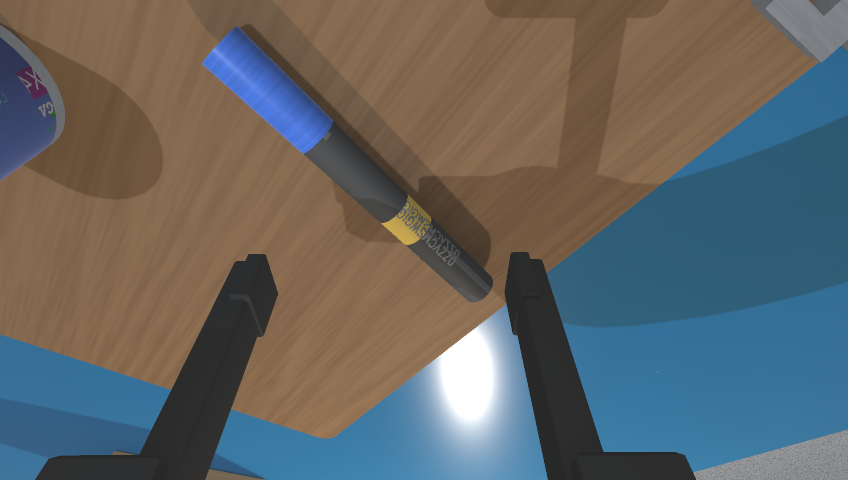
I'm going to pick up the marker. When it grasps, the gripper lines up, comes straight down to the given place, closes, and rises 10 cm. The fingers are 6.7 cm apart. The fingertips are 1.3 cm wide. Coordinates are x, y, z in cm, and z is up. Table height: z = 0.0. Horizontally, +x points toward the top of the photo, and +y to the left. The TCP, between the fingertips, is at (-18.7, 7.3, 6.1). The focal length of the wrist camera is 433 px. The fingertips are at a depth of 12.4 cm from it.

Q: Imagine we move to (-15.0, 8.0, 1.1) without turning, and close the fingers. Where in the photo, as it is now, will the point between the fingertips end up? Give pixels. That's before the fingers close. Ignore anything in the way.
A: (371, 80)

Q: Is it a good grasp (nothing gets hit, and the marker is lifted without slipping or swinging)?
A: No

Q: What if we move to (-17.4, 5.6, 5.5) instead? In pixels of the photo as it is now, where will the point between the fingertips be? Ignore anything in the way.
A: (447, 222)

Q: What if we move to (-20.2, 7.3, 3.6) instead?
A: (396, 253)

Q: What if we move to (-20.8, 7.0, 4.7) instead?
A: (403, 288)

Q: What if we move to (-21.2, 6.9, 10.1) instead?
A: (401, 455)
